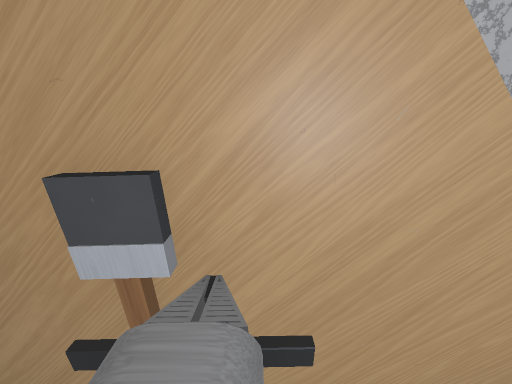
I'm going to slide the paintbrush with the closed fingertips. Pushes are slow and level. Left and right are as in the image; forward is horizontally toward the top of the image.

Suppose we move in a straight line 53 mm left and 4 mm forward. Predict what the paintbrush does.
It slides along with almost no turn.

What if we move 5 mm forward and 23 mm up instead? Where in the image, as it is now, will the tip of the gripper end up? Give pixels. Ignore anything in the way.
(205, 300)

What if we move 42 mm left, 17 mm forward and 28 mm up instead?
(123, 290)

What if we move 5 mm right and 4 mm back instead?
(222, 282)

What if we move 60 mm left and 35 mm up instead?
(88, 325)
